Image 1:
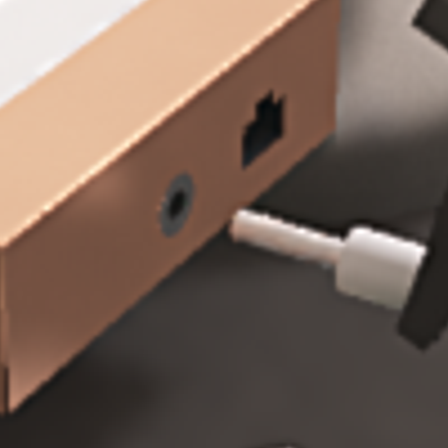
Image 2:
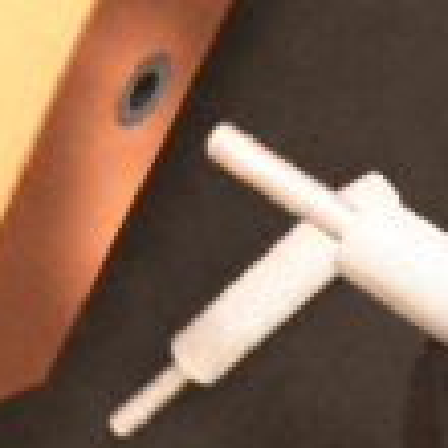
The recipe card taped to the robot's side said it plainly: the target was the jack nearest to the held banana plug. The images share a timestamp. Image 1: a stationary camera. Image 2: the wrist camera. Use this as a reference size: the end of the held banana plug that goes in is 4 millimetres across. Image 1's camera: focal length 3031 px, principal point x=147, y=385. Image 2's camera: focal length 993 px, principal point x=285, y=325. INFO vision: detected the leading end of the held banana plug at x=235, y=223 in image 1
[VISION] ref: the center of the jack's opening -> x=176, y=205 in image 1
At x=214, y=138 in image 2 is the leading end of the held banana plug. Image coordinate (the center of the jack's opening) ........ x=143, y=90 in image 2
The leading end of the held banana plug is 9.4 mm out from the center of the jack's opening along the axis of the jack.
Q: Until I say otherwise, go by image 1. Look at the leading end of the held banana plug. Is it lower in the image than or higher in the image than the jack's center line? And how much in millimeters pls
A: 0 mm
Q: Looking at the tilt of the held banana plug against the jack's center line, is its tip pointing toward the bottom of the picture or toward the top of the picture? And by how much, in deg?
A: 0 degrees
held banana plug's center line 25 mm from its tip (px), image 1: x=398, y=274
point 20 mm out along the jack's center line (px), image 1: x=303, y=244
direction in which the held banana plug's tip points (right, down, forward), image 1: [-0.85, -0.29, 0.44]
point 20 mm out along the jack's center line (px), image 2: x=297, y=191
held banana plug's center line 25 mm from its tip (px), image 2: x=416, y=270
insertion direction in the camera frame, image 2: [-0.81, -0.56, 0.20]
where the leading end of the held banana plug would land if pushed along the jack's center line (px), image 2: x=142, y=91
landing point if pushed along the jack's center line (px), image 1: x=176, y=205
